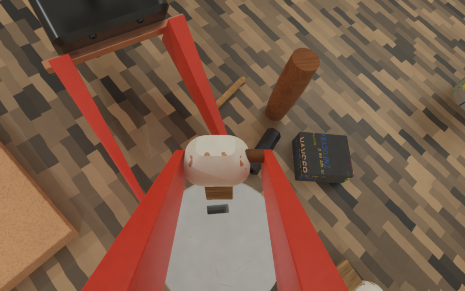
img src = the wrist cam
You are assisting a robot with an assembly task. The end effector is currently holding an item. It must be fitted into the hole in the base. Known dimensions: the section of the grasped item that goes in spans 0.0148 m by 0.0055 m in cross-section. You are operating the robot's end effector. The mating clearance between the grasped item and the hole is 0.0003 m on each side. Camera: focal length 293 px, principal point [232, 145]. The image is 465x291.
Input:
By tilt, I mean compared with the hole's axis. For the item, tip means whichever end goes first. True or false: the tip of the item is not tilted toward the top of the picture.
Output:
True
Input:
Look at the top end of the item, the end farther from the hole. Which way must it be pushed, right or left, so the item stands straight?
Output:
Right
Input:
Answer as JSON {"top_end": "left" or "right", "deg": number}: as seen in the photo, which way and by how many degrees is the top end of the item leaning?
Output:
{"top_end": "left", "deg": 10}
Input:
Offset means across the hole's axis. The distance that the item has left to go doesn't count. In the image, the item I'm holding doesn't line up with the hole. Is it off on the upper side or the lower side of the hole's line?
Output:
lower
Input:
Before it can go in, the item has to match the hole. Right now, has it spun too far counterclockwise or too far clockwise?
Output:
clockwise
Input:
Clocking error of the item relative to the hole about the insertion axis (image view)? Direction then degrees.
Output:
CW 8 deg
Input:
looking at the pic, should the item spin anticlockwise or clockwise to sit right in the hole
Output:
anticlockwise
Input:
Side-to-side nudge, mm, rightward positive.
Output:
4.5 mm
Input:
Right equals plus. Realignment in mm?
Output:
4.5 mm
